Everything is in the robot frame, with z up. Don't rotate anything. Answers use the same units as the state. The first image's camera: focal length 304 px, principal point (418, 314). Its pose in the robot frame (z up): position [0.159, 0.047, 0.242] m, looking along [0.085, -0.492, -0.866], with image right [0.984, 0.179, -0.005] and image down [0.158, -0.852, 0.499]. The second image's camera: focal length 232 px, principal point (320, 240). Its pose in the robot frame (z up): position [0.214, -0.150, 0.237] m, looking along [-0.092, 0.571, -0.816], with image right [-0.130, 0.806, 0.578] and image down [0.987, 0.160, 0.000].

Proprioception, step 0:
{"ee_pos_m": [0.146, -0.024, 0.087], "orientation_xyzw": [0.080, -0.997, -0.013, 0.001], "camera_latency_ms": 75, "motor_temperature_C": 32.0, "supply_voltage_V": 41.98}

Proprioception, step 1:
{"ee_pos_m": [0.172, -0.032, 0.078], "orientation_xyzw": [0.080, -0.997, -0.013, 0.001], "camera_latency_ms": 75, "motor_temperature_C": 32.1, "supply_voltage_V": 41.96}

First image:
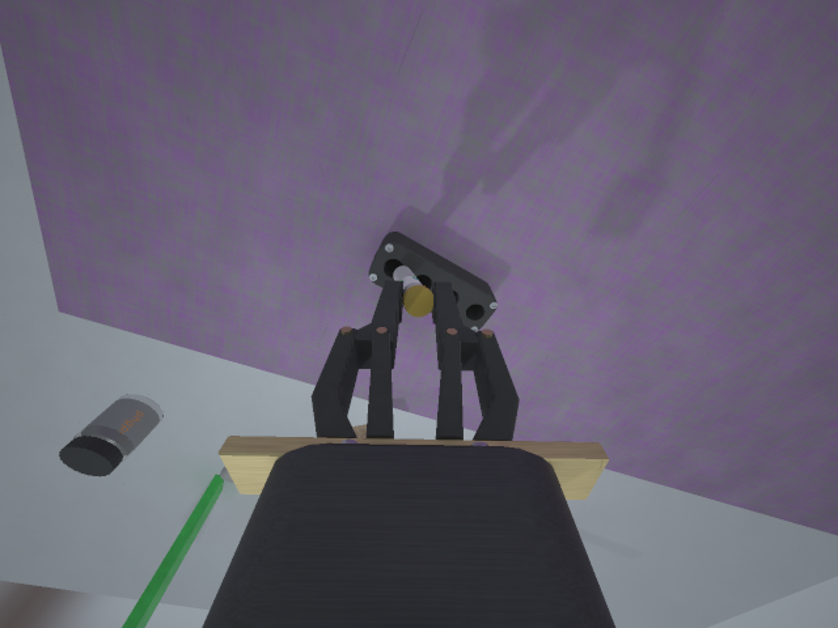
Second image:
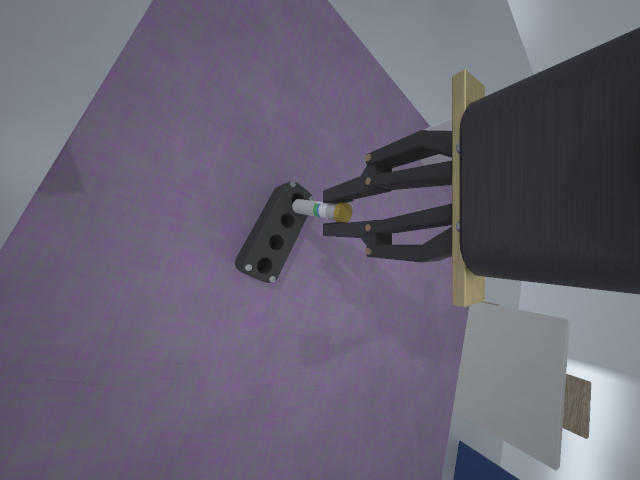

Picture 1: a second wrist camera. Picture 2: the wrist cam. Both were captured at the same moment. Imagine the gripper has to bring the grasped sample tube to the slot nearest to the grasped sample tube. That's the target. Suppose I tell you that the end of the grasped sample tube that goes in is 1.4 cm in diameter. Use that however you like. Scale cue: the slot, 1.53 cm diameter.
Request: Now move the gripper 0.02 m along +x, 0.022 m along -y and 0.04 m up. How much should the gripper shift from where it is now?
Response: [0.020, -0.022, 0.040]

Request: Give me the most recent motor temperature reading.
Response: 32.1 C

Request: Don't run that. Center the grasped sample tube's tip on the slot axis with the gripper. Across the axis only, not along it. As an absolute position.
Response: [0.165, -0.030, 0.078]

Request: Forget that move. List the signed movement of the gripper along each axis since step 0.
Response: [0.026, -0.008, -0.009]
